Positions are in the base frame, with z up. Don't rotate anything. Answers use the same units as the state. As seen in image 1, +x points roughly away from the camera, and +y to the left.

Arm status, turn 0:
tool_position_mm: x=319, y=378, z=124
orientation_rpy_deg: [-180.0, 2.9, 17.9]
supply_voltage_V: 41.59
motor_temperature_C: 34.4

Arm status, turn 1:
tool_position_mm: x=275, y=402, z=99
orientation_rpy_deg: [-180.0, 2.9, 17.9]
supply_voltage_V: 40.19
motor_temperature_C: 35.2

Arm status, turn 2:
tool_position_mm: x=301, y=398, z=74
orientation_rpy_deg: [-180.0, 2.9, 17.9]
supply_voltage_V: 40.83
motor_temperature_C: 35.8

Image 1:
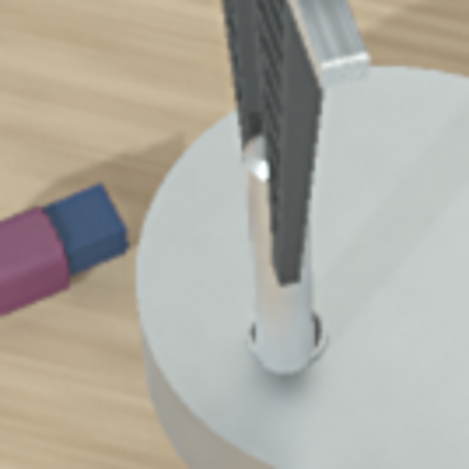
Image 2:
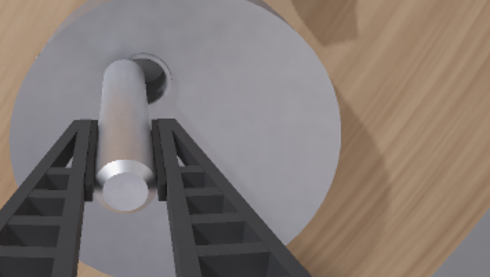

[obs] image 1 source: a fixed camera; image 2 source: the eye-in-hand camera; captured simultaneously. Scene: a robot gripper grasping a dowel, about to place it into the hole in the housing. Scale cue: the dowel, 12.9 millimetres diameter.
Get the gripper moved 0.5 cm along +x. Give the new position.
x=306, y=398, z=74

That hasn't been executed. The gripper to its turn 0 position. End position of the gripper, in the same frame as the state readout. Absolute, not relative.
x=319, y=378, z=124

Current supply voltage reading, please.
40.83 V
